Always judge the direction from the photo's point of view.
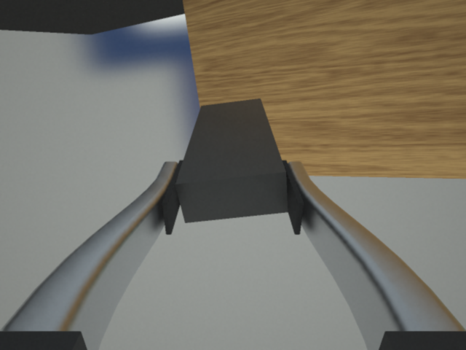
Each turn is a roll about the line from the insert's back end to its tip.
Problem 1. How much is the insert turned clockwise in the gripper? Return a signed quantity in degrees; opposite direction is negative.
-7
